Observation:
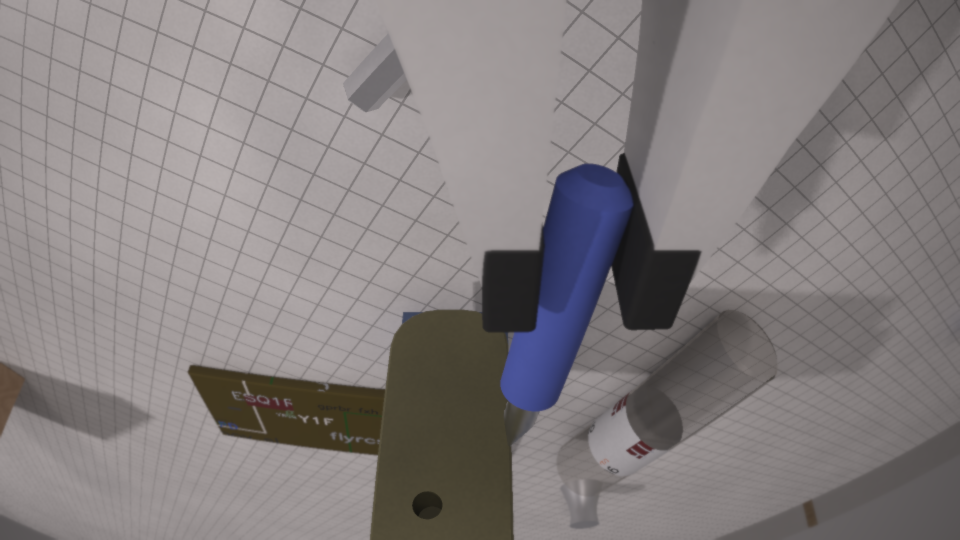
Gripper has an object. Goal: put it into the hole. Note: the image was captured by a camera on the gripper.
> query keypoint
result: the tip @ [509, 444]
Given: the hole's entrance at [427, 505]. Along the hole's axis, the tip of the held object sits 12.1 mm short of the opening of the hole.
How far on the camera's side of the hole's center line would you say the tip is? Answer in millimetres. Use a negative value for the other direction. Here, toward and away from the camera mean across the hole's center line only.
-6

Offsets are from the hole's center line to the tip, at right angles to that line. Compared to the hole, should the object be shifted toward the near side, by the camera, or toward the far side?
Toward the near side, 6 mm.

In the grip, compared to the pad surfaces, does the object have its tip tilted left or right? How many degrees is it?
left, 10°

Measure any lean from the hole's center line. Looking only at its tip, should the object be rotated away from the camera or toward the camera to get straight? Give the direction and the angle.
Away from the camera, 8°

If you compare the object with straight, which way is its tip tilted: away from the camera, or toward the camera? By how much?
Toward the camera, 8 degrees

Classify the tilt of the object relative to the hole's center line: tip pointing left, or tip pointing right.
left

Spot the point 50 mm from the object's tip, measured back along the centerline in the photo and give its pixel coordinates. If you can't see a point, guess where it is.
[592, 200]

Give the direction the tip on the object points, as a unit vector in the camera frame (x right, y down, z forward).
[-0.16, 0.78, 0.61]

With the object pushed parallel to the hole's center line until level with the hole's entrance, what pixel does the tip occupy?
[507, 469]

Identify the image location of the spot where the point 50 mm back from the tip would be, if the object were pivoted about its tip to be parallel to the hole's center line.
[525, 240]

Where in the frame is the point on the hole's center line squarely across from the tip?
[420, 483]
